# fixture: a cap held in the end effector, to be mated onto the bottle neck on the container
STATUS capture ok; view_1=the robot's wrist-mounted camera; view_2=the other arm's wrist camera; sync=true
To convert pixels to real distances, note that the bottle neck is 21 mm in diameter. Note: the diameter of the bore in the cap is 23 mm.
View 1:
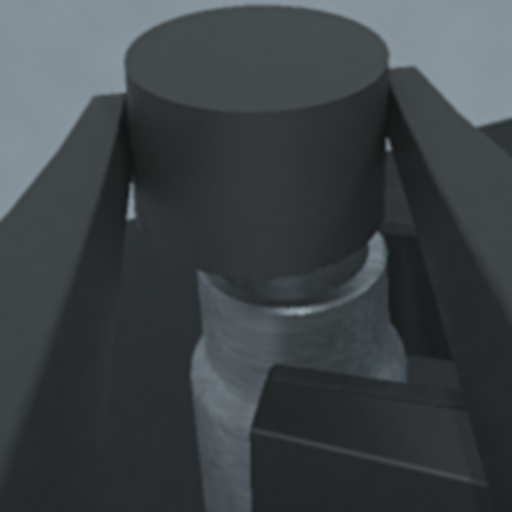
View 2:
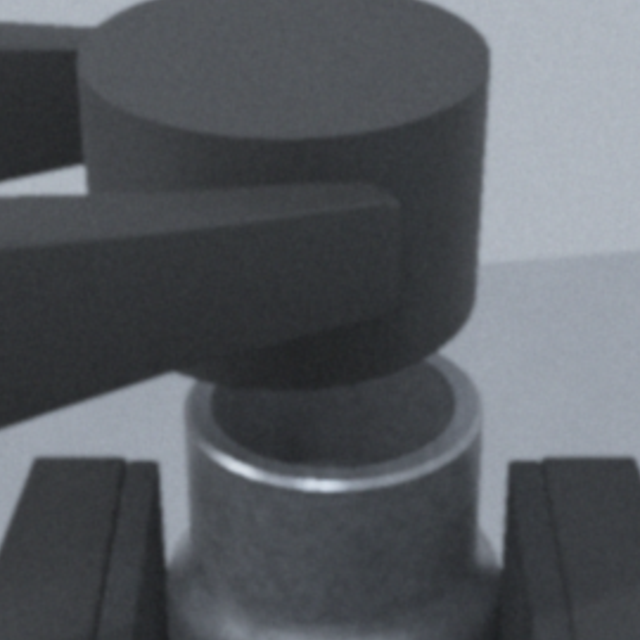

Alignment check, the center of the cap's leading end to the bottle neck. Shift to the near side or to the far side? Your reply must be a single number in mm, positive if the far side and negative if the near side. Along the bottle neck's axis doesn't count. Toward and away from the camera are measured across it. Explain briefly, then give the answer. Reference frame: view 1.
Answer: View 1: leading end at (260, 204), bottle neck at (291, 249)
View 2: leading end at (285, 287), bottle neck at (333, 399)
Let g be the gap along the axis, d the offset away from view 1's camera, and s the offset to the right in view 1
s ≈ -3.0 mm
In view 1 it looks 4.8 mm out along the axis: 0.82 g + 0.57 d + 0.01 s = 4.8
In view 2 it looks -3.3 mm across the axis (right is positive): 0.97 d + 0.25 s = -3.3
Solving: g = 7.7 mm, d = -2.6 mm
So: 2.6

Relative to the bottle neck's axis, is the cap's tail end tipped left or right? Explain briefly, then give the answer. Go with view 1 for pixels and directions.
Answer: Leading end at (260, 204)
10 mm back along its center line: (258, 119)
If it were straight, that would be at (253, 119)
The difference has a component of 4.8 px right
At about 9.79 px/mm, that's 4.8 / 9.79 = 0.5 mm
Its tail end leans asin(0.5 / 10) = 3° that way, so its leading end points left
So: right

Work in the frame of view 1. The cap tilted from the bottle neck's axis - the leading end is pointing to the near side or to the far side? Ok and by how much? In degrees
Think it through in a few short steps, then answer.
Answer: If it were straight, the cap would be seen about 58° from end-on
It's seen about 58° from end-on
Its tail end leans 58 - 58 = 0°
So: 0°
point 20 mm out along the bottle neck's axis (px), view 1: (280, 86)
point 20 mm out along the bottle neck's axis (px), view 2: (332, 134)
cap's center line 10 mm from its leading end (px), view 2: (284, 156)
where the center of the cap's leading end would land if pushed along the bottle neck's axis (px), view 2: (287, 382)
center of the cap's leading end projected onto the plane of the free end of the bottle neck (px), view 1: (264, 265)
